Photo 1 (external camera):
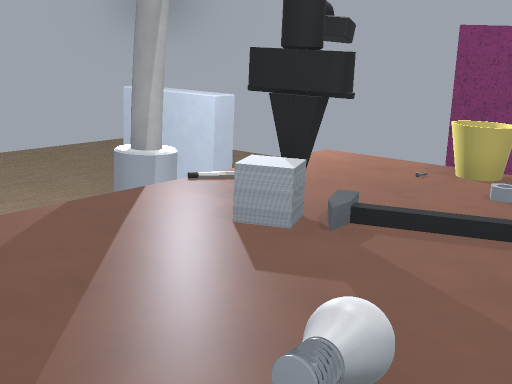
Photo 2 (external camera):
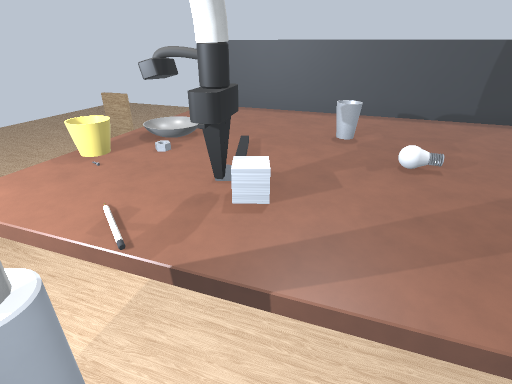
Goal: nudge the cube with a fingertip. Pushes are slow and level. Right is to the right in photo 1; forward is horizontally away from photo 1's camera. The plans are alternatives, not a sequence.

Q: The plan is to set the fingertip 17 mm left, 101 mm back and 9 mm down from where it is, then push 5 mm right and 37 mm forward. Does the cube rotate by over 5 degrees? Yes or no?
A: Yes

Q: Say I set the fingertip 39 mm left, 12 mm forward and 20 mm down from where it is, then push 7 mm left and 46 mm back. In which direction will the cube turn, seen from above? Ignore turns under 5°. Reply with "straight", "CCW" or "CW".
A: CCW

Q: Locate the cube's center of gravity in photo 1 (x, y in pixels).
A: (270, 189)

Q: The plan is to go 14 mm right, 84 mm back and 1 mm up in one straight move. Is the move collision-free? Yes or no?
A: No

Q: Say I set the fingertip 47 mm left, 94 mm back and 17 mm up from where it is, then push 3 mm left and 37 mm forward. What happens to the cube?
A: It slides, and turns clockwise by about 25° (seen from above).

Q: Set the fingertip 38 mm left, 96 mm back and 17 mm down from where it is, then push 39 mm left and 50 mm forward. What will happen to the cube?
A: It slides, and turns clockwise by about 30° (seen from above).

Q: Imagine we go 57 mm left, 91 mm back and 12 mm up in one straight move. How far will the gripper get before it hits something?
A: About 12 mm

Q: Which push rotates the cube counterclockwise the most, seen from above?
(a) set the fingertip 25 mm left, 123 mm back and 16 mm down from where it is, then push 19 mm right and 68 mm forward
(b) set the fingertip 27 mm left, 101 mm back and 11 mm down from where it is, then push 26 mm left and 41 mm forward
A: (a)
